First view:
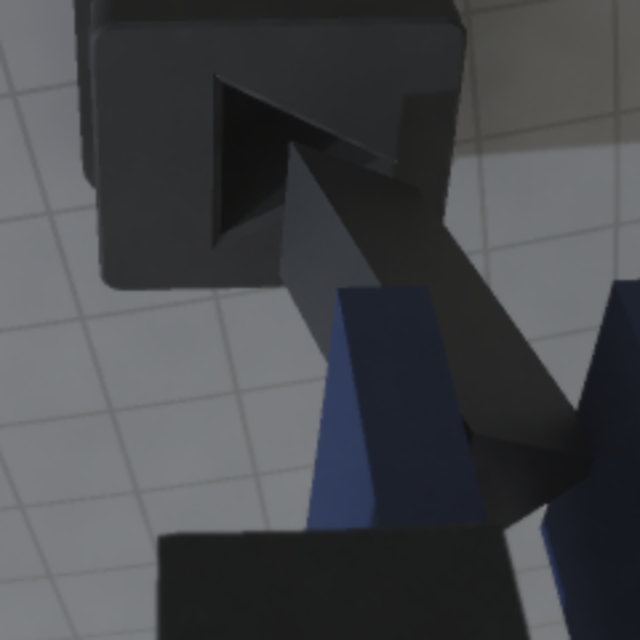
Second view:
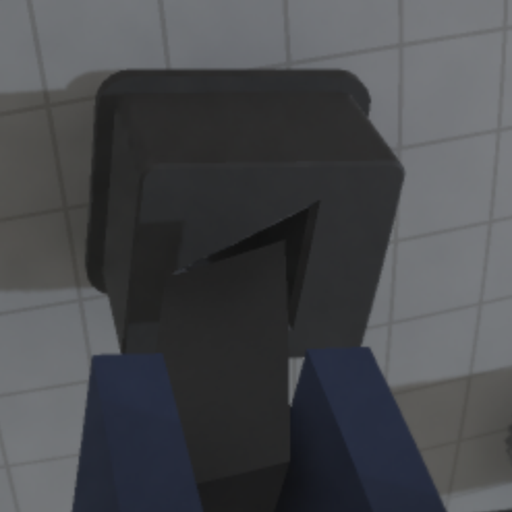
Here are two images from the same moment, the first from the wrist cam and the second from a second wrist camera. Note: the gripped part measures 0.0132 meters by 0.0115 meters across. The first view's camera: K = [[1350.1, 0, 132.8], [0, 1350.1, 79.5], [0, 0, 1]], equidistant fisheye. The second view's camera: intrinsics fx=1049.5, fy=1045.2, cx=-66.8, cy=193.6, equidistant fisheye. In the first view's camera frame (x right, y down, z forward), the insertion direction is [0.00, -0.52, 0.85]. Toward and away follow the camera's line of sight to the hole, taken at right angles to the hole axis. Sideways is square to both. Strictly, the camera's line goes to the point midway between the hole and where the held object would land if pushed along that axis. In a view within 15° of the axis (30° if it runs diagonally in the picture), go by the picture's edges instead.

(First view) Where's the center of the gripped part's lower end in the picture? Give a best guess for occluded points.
(329, 202)
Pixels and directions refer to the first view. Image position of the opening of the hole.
(276, 165)
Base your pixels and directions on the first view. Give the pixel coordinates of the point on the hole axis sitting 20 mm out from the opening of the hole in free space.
(300, 332)
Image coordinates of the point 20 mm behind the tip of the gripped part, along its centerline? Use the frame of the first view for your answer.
(435, 371)
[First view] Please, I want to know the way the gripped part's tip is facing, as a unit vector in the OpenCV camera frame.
[-0.25, -0.51, 0.82]
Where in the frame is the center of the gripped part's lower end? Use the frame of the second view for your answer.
(237, 287)
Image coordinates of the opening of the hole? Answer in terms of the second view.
(262, 270)
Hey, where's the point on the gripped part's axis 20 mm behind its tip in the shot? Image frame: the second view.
(232, 417)
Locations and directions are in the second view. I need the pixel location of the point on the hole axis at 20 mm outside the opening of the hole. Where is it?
(314, 394)
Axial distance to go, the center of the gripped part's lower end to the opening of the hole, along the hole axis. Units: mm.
4.0 mm
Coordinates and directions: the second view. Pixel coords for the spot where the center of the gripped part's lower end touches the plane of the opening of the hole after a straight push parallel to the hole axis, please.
(228, 265)
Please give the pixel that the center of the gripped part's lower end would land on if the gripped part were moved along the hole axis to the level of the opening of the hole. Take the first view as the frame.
(323, 172)
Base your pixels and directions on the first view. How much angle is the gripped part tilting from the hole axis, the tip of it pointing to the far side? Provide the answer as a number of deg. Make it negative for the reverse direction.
-3
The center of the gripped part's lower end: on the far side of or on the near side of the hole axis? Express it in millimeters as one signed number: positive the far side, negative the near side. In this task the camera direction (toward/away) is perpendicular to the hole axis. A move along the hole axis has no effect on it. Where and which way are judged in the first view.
1.5
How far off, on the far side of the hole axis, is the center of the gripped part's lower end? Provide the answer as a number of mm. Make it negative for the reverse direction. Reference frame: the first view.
1.5
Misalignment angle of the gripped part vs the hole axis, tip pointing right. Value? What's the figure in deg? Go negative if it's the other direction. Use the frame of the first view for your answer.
-14
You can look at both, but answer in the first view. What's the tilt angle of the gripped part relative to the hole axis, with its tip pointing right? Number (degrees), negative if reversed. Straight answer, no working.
-14
